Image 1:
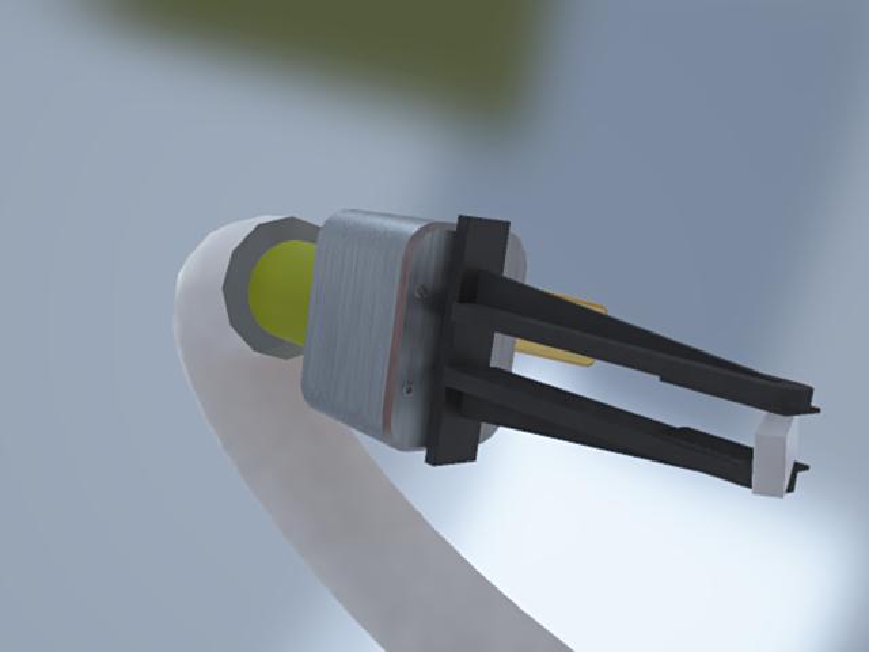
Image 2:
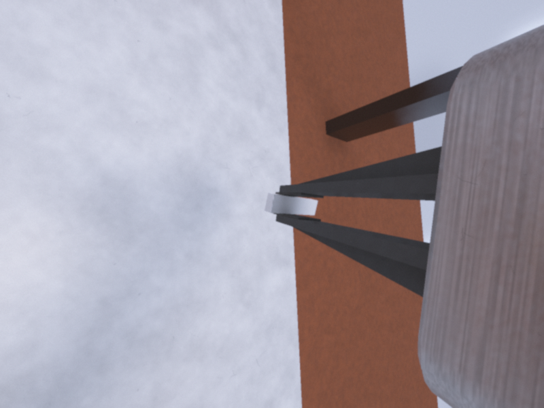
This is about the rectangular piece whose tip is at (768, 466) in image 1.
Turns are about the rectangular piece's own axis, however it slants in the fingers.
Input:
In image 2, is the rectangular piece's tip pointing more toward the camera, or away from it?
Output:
Away

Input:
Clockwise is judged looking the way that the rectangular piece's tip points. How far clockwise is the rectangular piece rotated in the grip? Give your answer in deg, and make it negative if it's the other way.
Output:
7

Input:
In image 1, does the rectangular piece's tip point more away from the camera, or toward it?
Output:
Toward
